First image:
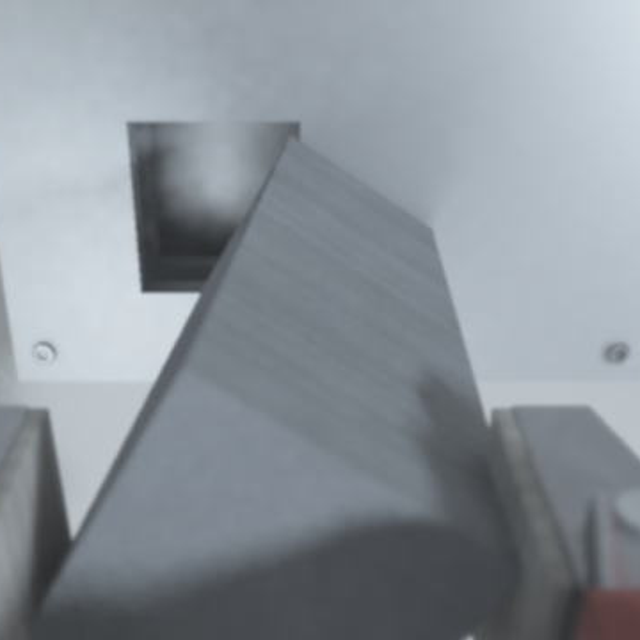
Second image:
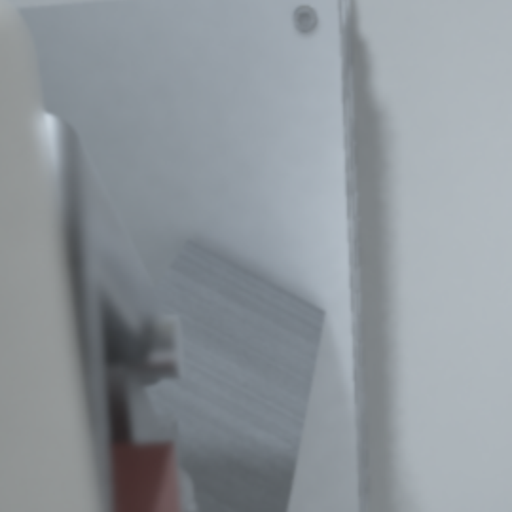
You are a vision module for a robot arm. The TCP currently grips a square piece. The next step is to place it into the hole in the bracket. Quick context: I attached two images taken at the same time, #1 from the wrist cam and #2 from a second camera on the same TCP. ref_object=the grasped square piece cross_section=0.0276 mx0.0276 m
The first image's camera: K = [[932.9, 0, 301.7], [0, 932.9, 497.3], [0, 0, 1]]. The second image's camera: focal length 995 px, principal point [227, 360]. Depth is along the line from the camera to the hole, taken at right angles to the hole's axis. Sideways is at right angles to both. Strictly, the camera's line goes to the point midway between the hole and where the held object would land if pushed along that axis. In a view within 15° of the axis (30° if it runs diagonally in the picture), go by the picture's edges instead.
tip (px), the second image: [223, 337]
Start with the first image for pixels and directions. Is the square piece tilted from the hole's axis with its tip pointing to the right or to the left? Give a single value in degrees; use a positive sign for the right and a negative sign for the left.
3
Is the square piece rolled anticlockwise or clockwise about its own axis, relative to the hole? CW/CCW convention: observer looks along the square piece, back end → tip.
clockwise
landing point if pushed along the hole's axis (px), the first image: [317, 252]
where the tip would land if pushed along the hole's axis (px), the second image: [224, 335]
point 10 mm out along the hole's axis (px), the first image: [212, 224]
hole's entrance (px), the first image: [217, 211]
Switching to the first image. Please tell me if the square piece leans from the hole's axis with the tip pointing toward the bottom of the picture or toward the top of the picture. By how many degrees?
0 degrees
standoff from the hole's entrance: 1 mm
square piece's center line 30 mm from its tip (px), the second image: [192, 409]
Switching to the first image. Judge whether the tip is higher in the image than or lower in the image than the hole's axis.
lower
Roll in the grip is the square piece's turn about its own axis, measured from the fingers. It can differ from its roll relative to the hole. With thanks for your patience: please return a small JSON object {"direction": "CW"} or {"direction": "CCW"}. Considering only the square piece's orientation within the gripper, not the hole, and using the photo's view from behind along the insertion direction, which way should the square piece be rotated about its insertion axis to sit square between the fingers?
{"direction": "CCW"}
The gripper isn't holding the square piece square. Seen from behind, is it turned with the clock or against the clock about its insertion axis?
It's turned with the clock.
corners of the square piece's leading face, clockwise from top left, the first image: [290, 135], [432, 229], [342, 361], [208, 279]
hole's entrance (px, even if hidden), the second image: [196, 419]
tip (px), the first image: [318, 254]
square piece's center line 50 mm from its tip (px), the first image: [301, 358]
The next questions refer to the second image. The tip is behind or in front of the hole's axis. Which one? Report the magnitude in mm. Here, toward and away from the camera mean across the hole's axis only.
in front, 18 mm
